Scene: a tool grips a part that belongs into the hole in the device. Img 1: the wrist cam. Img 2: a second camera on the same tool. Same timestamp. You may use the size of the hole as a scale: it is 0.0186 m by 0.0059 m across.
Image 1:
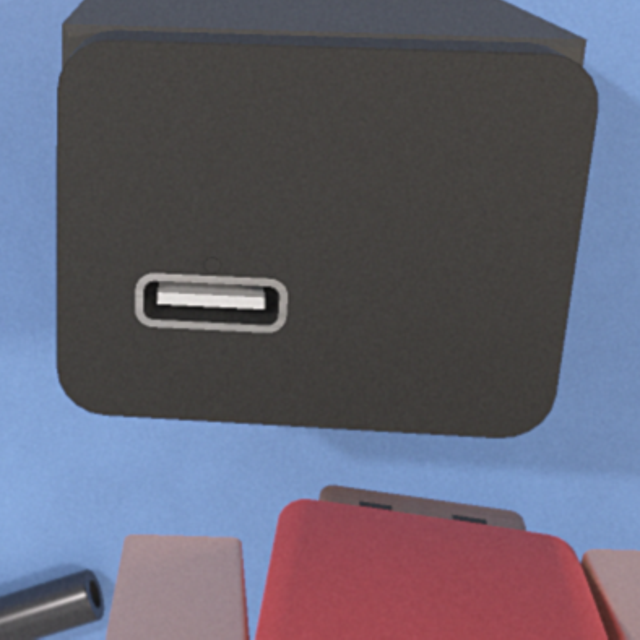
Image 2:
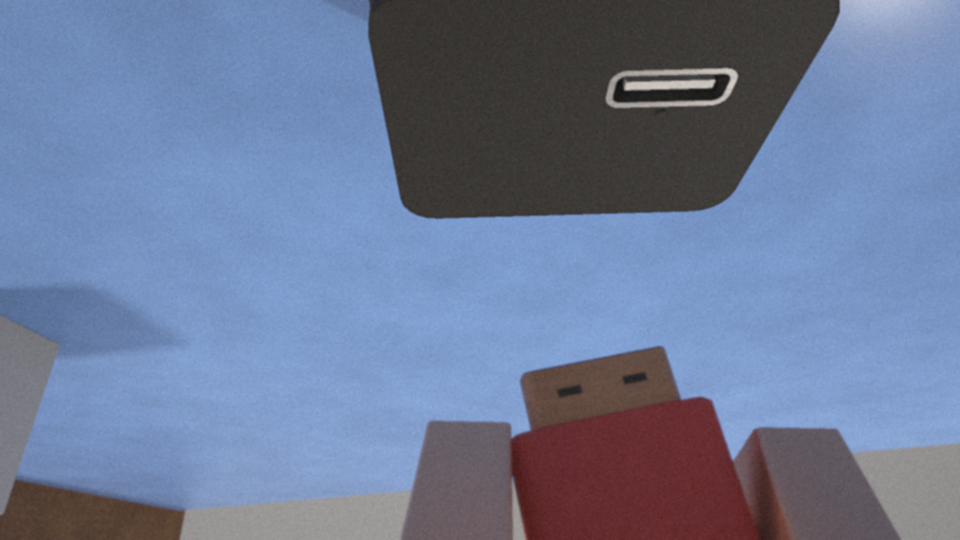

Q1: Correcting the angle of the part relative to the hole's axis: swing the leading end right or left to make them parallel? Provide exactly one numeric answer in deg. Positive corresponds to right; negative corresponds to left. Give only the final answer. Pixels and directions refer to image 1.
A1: -8

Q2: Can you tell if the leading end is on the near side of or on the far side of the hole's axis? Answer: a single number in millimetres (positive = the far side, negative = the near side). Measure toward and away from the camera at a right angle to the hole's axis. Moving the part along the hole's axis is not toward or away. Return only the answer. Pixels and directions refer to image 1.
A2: 4.0

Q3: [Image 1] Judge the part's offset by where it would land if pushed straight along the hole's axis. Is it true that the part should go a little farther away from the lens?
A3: No

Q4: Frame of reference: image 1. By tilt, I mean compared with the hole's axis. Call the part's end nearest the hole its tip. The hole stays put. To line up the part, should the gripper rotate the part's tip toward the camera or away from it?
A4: Rotate the tip 9° toward the camera.

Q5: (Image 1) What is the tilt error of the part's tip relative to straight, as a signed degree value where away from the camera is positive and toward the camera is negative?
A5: +9°

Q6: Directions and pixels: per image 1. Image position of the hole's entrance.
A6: (210, 303)

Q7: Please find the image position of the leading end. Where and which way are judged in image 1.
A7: (418, 523)

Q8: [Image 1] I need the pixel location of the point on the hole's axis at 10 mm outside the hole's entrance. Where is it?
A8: (211, 335)

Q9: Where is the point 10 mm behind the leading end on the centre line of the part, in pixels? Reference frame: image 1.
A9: (422, 581)

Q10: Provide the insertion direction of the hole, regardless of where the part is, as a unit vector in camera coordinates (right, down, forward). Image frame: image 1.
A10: [0.08, -0.27, 0.96]

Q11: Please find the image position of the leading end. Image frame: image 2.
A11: (590, 363)

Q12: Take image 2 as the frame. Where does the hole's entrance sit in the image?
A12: (670, 88)

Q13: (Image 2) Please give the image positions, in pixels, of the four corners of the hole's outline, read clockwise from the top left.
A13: (617, 76), (733, 73), (720, 100), (610, 103)

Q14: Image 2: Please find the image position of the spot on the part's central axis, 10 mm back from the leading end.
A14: (613, 444)

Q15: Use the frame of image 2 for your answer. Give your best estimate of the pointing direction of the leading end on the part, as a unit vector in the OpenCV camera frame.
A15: [-0.19, -0.91, 0.37]

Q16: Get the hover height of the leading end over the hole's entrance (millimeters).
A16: 47.0

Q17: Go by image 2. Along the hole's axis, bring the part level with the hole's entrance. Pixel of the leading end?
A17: (555, 90)

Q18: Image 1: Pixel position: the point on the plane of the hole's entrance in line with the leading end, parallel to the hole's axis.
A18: (350, 310)

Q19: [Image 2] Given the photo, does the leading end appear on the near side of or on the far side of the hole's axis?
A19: Near side

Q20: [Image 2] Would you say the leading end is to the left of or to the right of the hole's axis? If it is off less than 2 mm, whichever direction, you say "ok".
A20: Left
